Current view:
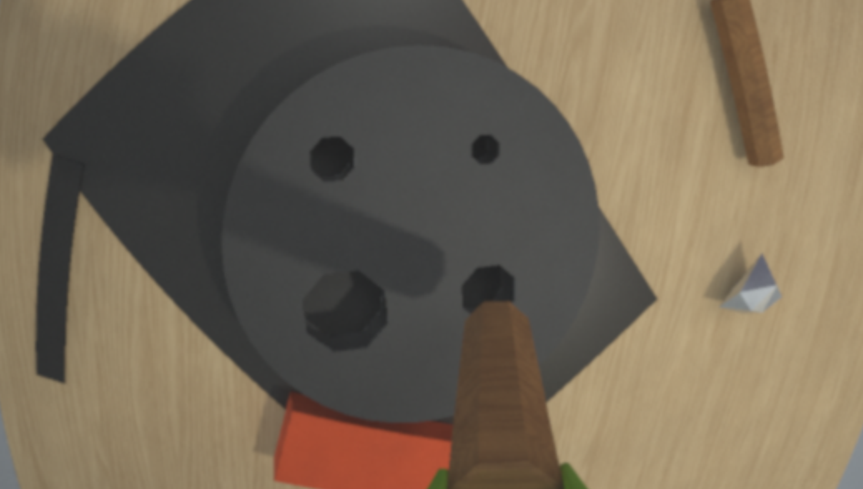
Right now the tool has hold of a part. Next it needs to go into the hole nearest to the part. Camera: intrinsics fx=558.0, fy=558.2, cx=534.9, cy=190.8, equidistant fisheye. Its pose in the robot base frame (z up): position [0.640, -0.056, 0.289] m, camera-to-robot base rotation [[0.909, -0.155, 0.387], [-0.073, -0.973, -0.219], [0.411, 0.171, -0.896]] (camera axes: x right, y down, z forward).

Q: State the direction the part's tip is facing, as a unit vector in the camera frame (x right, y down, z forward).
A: [-0.08, -0.12, 0.99]
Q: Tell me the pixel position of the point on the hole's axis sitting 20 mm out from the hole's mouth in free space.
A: (503,306)
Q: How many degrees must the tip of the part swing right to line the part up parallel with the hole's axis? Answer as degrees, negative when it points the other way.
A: -20
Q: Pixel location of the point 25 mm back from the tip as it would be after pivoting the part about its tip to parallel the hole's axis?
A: (519,355)
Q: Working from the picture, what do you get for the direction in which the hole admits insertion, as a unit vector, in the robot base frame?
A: [0.00, 0.00, -1.00]
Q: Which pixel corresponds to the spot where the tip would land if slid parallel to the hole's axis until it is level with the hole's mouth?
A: (463,293)
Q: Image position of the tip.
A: (497,330)
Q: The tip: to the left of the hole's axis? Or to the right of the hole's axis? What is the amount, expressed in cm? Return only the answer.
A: 1.4 cm left
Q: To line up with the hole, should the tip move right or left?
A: Right
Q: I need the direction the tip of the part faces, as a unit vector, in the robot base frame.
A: [0.33, -0.10, -0.94]
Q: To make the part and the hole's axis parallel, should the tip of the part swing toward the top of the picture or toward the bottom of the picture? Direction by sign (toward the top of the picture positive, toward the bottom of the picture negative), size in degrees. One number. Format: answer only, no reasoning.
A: 4
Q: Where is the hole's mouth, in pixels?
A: (489,292)
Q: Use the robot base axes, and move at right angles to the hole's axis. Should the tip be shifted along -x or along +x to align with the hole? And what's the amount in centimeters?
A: 1.3 cm +x
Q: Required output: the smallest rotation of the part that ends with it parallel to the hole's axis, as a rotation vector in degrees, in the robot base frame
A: [6, 19, 0]
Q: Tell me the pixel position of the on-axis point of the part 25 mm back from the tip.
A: (498,353)
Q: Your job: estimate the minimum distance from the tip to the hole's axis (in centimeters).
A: 1.4
